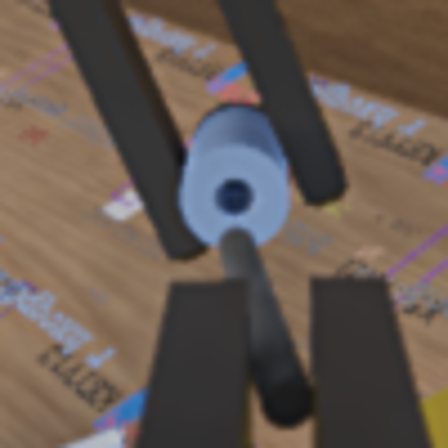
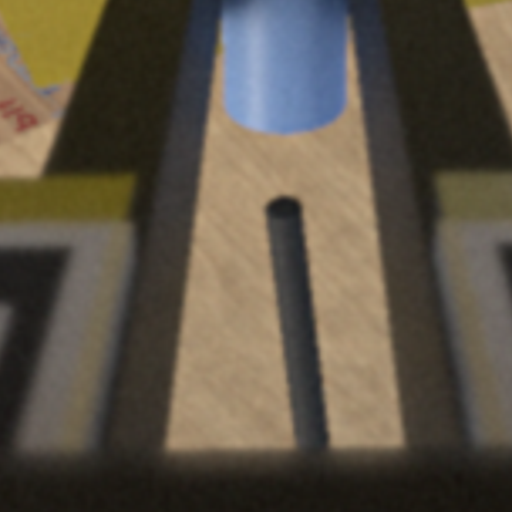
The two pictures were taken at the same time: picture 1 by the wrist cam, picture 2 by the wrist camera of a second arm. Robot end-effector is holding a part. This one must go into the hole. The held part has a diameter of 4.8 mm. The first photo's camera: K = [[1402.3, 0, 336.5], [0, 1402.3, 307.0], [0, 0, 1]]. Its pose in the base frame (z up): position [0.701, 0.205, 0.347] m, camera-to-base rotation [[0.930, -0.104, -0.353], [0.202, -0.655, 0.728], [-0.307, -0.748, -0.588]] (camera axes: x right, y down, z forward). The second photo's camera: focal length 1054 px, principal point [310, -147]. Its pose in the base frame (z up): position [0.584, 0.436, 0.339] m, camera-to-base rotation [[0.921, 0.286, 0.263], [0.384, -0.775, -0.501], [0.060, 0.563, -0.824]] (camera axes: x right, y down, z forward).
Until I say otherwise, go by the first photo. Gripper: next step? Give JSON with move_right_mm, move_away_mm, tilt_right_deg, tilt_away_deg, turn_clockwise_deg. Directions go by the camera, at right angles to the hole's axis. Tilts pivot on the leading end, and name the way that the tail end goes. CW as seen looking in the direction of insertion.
{"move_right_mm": -0.6, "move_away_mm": -1.7, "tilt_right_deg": -5, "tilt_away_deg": 4, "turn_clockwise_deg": 0}
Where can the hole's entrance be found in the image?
[235, 198]
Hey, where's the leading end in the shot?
[236, 244]
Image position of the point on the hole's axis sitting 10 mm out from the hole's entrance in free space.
[233, 218]
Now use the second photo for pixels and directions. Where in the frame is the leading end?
[282, 204]
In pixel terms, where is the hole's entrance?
[285, 100]
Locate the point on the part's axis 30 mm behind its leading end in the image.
[307, 399]
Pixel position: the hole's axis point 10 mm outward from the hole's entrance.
[285, 173]
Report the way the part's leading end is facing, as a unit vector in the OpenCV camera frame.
[-0.10, -0.96, -0.28]
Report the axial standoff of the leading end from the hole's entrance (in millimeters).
15.7 mm
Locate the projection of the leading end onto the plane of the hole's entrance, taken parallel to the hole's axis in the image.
[283, 92]
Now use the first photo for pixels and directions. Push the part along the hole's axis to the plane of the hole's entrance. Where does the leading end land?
[238, 211]
